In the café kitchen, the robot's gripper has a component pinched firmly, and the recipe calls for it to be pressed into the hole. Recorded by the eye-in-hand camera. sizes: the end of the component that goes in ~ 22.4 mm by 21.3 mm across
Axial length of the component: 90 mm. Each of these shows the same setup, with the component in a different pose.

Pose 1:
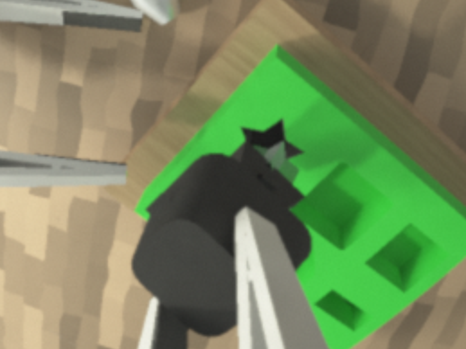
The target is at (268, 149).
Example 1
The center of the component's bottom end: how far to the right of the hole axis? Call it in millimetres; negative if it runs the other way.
2.2
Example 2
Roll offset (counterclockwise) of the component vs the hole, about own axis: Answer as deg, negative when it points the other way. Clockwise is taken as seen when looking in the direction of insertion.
-1
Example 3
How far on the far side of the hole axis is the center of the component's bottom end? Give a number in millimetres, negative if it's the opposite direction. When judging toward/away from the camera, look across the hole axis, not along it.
1.8
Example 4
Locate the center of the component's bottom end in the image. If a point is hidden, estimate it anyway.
(272, 163)

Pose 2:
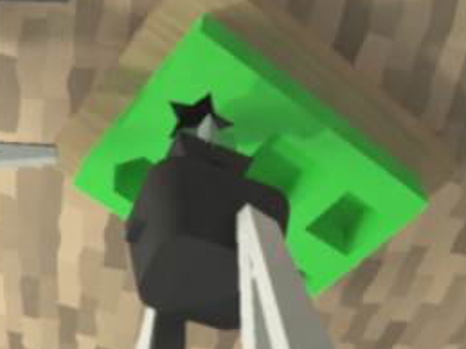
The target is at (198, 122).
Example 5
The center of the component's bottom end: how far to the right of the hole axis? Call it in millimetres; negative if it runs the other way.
4.6
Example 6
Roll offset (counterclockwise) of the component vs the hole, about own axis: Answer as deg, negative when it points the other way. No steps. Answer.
15
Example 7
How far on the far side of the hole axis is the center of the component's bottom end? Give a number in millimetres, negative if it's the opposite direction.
2.7
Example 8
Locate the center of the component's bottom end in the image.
(206, 138)

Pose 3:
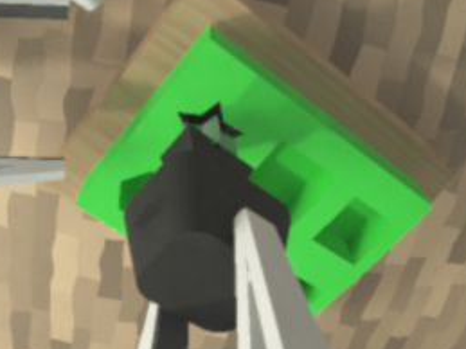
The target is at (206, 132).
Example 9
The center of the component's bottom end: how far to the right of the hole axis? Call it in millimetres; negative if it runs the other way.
0.0
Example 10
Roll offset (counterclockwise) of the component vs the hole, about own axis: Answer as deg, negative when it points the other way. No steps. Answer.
0
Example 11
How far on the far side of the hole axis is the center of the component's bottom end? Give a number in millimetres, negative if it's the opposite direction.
0.0
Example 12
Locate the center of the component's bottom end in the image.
(207, 138)

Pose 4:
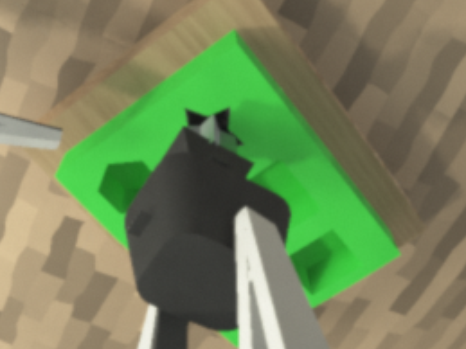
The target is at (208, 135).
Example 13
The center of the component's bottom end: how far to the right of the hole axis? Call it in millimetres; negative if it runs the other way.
-0.7
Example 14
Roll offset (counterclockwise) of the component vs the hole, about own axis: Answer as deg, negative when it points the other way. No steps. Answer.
22
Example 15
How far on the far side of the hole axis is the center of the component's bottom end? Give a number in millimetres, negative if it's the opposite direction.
0.7
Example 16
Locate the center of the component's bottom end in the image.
(206, 138)

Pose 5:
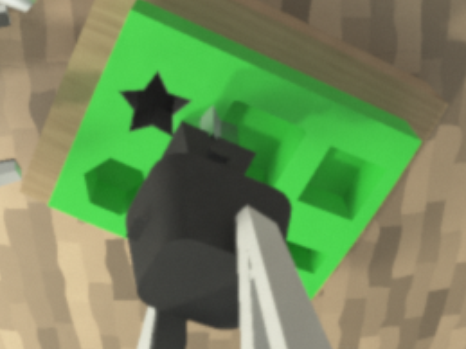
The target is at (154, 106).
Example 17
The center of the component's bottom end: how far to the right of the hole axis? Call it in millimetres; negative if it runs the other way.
22.6
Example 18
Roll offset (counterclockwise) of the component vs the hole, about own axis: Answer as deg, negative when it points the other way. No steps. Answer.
-1
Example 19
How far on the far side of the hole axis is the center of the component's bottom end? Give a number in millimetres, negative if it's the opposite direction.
7.1
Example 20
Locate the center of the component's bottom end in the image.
(208, 129)

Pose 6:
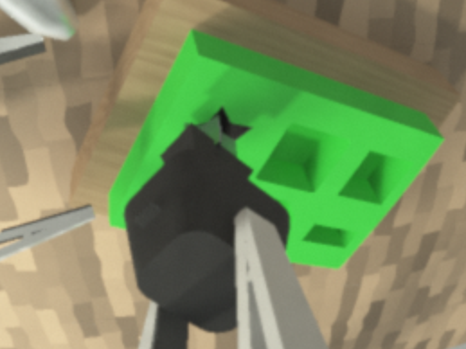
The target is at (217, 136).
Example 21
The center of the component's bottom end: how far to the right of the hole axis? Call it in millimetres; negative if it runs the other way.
-4.3
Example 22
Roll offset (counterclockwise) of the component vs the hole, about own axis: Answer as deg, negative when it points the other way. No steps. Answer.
-16
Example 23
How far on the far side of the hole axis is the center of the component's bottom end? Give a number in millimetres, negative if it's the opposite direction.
-4.3
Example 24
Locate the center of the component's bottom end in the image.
(207, 138)
